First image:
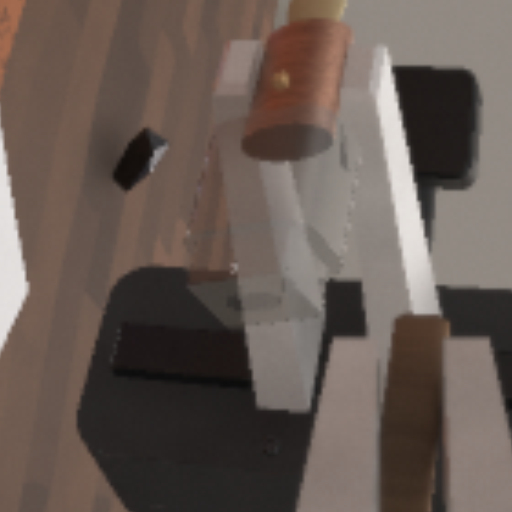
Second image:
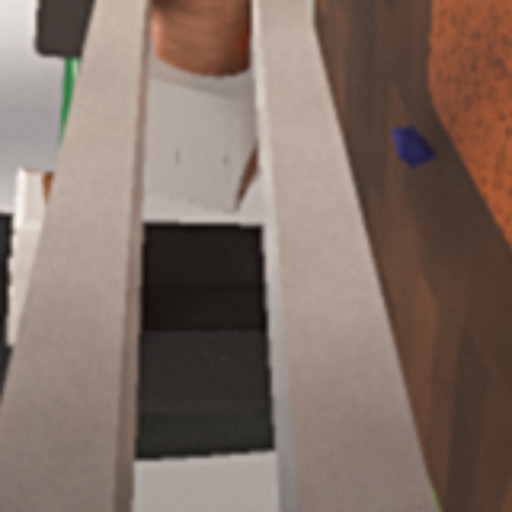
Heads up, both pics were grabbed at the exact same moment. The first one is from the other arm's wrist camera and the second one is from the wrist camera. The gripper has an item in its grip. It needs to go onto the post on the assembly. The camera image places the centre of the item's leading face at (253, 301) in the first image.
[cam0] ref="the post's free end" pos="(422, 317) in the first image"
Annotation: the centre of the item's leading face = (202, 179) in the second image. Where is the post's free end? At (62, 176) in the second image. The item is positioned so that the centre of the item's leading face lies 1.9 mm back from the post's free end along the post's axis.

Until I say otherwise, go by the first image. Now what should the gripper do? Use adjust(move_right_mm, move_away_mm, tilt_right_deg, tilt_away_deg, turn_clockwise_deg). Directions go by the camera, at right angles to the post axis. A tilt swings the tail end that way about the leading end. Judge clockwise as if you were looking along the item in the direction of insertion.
adjust(25.5, -6.6, 0, 1, -20)
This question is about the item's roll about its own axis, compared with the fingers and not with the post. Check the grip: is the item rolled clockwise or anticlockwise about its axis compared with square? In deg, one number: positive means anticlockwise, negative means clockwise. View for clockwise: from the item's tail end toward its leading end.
-20
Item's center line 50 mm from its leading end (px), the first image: (304, 61)
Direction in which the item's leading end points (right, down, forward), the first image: [-0.10, 0.77, -0.63]
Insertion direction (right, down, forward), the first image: [-0.10, 0.76, -0.65]
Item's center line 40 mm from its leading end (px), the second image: (201, 16)
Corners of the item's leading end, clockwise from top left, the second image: (171, 144), (258, 166), (235, 216), (145, 191)
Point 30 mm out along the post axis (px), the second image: (48, 62)
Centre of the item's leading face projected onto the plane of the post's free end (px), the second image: (202, 185)
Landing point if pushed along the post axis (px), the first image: (250, 312)
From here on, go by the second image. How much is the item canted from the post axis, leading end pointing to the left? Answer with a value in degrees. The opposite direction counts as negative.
0
